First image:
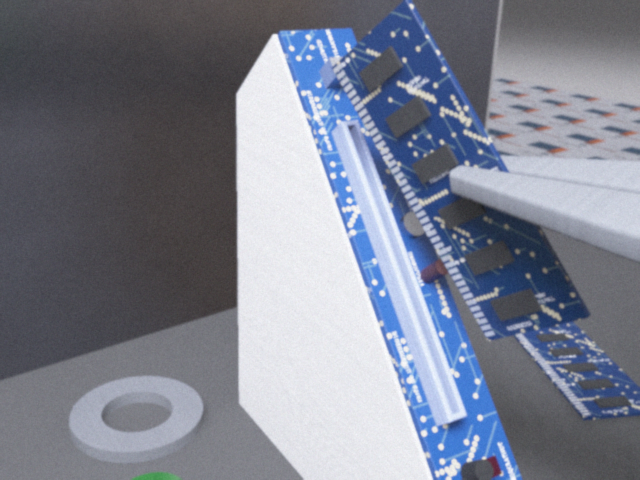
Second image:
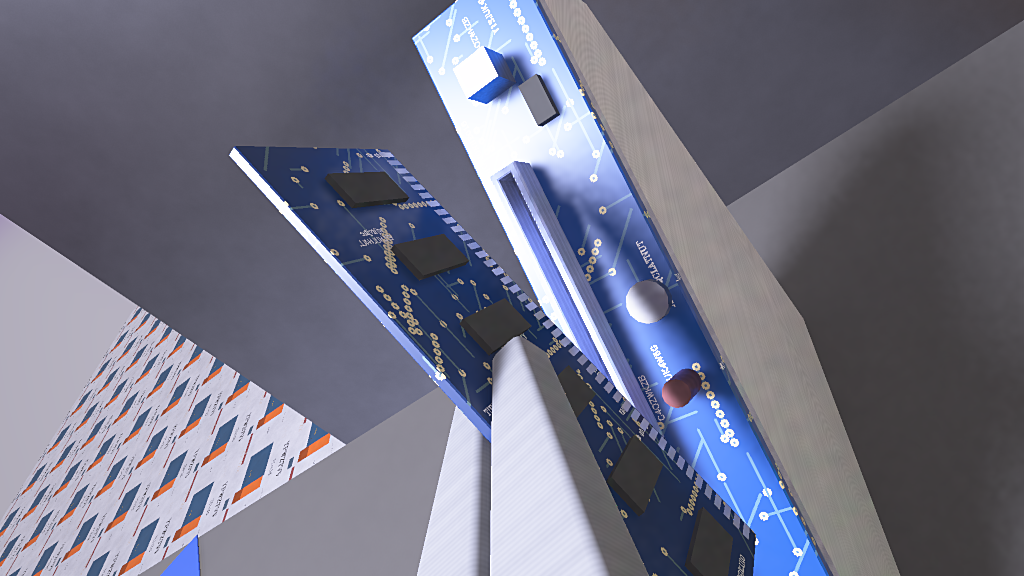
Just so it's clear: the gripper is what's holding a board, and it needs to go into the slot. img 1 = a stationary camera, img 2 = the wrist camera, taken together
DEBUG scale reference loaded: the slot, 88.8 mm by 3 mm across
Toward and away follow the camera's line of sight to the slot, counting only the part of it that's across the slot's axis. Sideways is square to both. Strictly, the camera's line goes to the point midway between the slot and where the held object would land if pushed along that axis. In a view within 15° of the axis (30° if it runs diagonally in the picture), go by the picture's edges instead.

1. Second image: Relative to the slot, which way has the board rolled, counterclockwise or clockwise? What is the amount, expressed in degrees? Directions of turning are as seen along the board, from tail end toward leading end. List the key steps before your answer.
Across its leading end, its midline runs from (393, 161) to (742, 526)
Matched to the slot, that would run from (441, 114) to (678, 557)
So it's rolled about 17° counterclockwise
=> 17 degrees counterclockwise
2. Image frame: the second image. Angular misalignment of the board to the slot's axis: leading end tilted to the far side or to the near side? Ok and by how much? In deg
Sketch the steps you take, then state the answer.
If it were straight, the board would be seen about 25° from end-on
It's seen about 23° from end-on
Its tail end leans 25 - 23 = 2° to the near side, so its leading end points to the far side
=> 2 degrees to the far side
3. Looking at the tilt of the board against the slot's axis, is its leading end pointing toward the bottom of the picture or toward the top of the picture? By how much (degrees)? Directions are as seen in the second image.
6 degrees up
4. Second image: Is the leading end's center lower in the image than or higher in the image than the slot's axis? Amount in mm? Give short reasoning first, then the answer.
Leading end at (559, 334), slot at (609, 392)
Gap along the axis ≈ 11.8 mm
Pushed straight in, it lands at (584, 323)
Its miss has a component of 71.8 px toward the top of the picture
Scale that way ≈ 5.6 px/mm
Offset = 71.8 / 5.6 = 12.8 mm
=> 12.8 mm higher
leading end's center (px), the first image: (411, 203)
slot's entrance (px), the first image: (401, 262)
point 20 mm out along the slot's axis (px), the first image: (439, 236)
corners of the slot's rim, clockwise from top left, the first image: (348, 127), (356, 126), (460, 408), (451, 411)
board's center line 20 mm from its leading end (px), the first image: (456, 180)
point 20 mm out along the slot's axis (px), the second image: (567, 422)
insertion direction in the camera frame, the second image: [0.45, -0.10, 0.89]
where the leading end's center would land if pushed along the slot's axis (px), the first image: (390, 219)
